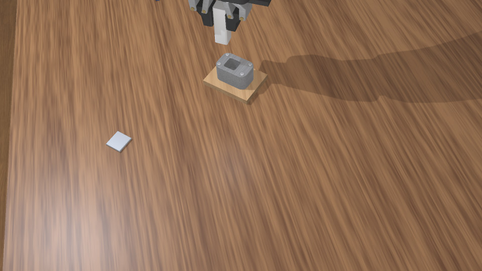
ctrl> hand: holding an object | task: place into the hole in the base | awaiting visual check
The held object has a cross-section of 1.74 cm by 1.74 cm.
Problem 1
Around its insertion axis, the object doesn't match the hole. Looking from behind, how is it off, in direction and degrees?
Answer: Counter-clockwise by 13°

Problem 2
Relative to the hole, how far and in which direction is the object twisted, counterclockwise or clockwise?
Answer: It's twisted 13° counterclockwise.

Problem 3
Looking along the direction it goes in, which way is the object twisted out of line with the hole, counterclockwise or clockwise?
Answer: It's twisted 13° counterclockwise out of line.

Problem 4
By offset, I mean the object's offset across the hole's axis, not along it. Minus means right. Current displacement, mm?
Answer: 10 mm

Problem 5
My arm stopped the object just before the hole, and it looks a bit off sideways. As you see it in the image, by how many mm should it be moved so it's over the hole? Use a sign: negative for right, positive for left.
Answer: -10 mm

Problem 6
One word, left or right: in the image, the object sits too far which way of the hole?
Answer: left

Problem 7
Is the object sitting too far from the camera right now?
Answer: Yes
